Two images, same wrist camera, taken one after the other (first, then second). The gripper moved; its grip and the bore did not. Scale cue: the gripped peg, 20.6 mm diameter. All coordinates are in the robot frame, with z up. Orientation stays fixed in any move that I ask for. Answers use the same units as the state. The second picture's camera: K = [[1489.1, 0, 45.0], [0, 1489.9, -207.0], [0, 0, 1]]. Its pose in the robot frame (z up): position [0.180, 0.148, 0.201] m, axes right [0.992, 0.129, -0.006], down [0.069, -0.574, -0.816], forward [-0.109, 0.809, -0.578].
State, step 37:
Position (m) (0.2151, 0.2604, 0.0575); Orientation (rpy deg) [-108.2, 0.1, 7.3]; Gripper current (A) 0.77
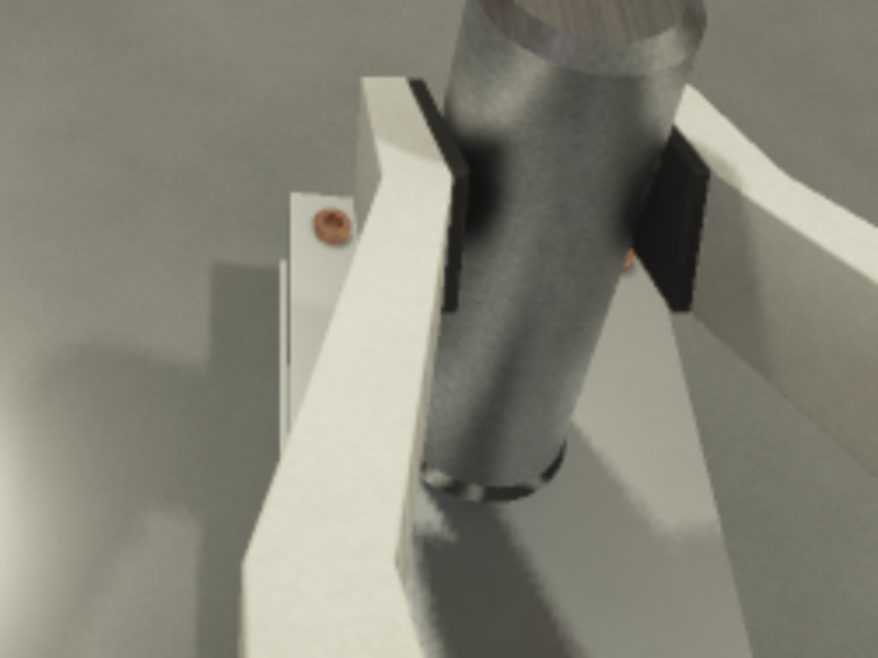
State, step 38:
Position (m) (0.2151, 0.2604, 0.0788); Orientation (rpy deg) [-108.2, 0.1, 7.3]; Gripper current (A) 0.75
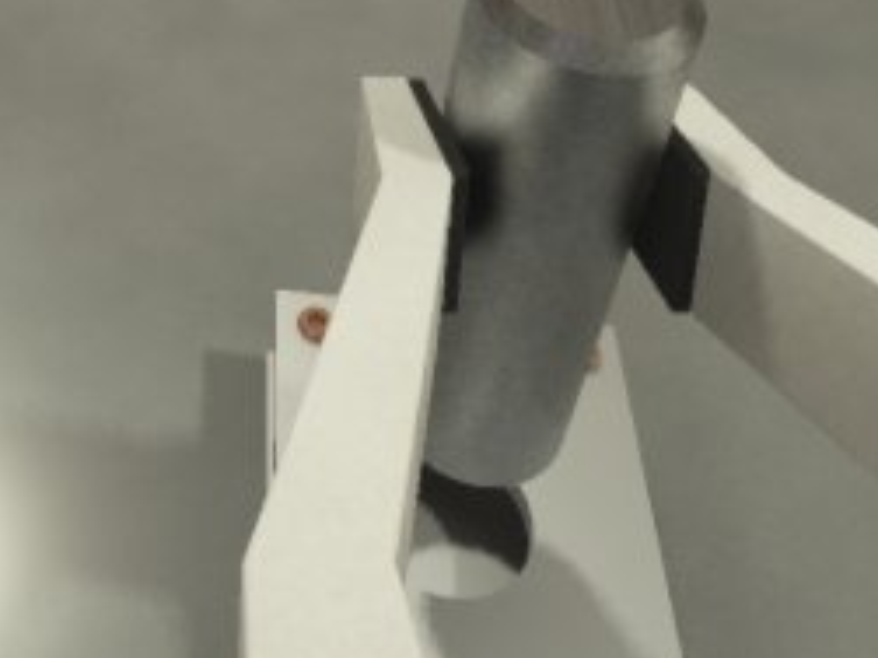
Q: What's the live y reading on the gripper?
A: 0.2604 m
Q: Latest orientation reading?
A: [-108.2, 0.1, 7.3]
